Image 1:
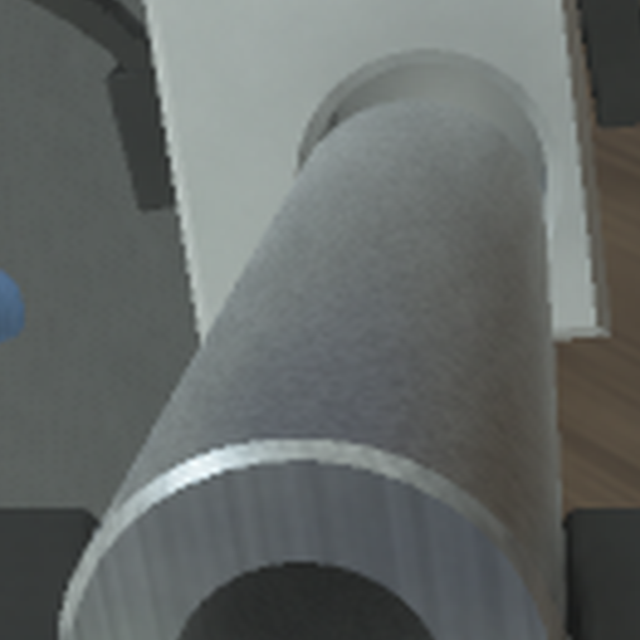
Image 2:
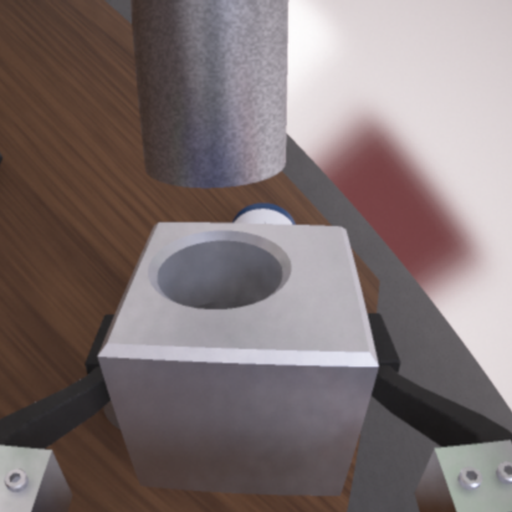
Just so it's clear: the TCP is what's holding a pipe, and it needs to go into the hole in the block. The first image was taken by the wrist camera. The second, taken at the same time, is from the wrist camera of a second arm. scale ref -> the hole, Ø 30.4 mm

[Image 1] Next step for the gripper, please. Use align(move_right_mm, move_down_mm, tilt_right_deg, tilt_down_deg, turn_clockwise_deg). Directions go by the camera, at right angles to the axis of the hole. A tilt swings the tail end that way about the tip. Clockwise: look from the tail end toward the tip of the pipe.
align(0.0, 0.0, 0, 0, 0)
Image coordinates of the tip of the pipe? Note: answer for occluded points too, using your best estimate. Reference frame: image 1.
(417, 225)
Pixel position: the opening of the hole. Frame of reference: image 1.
(429, 181)
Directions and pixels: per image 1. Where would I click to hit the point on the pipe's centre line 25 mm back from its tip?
(404, 281)
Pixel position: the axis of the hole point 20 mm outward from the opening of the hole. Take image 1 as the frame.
(420, 214)
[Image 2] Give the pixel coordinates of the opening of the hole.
(219, 264)
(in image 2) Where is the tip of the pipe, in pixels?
(215, 161)
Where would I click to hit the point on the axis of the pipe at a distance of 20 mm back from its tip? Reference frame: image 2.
(211, 67)
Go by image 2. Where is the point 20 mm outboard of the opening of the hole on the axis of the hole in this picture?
(216, 187)
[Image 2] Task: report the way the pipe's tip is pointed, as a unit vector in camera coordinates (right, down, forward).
[0.01, 0.78, 0.62]
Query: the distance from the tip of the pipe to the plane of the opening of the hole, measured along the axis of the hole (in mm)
26.2 mm
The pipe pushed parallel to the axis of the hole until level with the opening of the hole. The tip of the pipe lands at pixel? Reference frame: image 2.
(219, 265)
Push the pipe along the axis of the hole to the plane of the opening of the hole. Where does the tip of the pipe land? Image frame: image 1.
(429, 180)
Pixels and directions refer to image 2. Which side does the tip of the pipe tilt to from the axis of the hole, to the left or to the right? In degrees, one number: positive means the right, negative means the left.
0
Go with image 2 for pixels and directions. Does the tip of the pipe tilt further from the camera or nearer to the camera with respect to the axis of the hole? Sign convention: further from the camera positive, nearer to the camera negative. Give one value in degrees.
0
